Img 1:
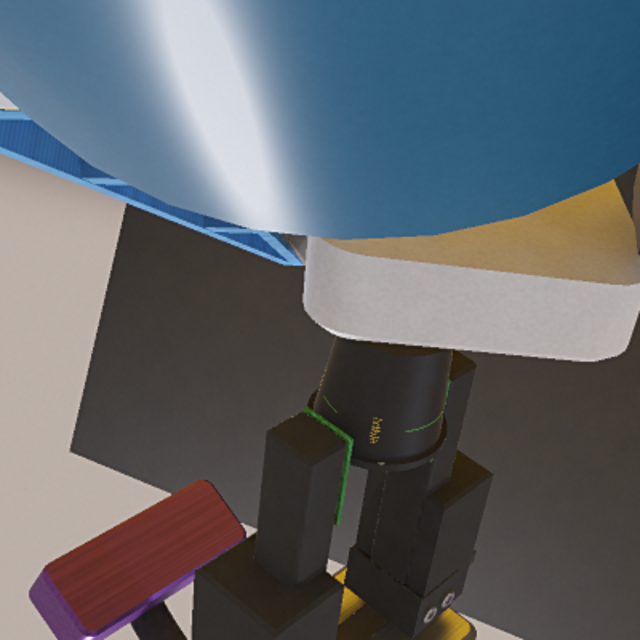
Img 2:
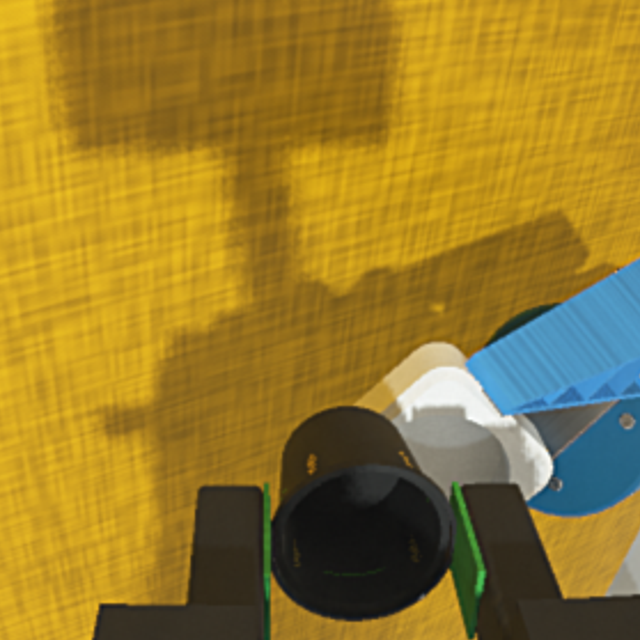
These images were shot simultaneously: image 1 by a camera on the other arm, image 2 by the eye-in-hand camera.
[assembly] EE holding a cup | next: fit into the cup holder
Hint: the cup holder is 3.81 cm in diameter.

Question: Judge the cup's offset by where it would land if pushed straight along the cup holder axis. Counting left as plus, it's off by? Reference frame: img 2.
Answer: 18 mm
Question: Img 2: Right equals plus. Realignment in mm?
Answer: 18 mm
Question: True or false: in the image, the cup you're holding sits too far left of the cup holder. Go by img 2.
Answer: True
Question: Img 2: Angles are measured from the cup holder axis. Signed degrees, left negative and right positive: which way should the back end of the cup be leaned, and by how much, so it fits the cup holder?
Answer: -3°
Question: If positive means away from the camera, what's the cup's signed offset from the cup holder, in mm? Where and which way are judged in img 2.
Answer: -34 mm
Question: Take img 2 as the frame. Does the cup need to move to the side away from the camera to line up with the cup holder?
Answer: Yes
